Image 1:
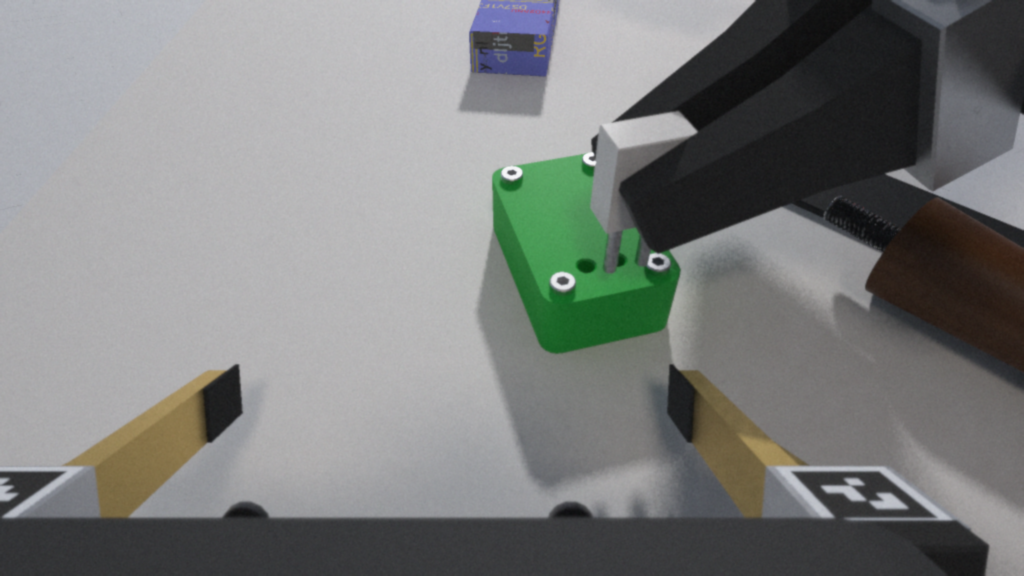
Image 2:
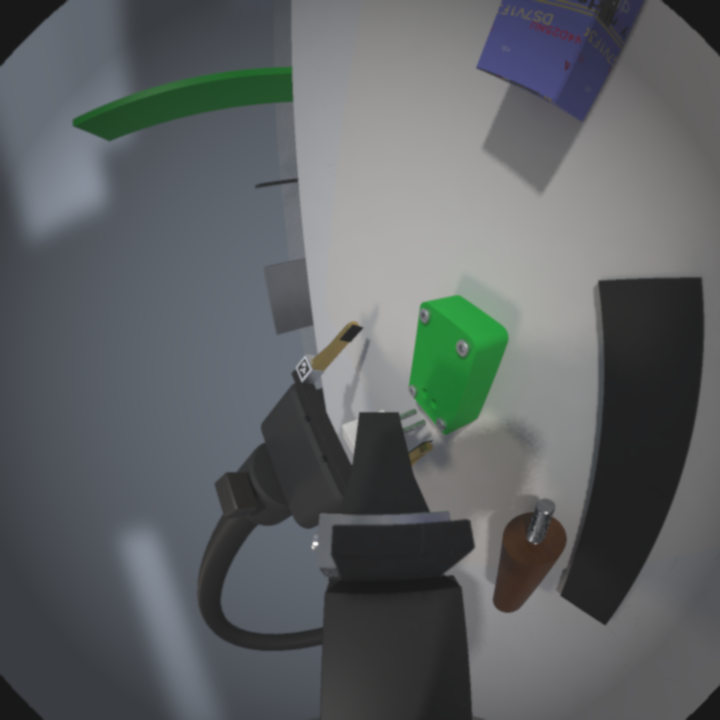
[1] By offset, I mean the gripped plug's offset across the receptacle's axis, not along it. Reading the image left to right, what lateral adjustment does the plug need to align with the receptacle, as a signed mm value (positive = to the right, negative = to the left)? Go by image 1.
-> -5.7 mm
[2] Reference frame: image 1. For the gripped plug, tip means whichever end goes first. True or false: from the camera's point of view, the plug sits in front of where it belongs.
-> True
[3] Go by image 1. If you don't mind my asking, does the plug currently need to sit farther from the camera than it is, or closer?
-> farther
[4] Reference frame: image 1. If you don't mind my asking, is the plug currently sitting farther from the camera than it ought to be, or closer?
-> closer
